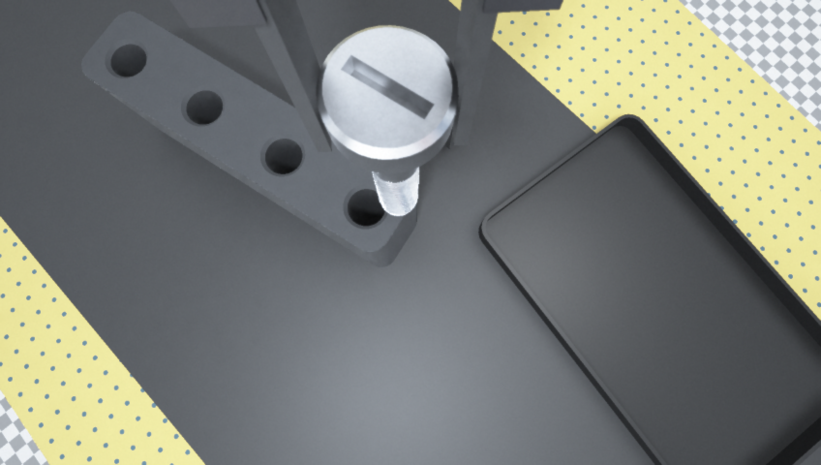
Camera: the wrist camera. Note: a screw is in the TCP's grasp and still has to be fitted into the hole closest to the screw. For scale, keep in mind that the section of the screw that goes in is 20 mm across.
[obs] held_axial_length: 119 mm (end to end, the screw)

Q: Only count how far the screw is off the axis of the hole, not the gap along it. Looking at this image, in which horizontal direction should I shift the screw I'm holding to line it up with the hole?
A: To the left.

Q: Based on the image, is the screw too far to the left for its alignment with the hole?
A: No

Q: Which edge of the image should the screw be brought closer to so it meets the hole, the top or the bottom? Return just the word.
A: bottom

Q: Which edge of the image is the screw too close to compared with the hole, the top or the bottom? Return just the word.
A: top
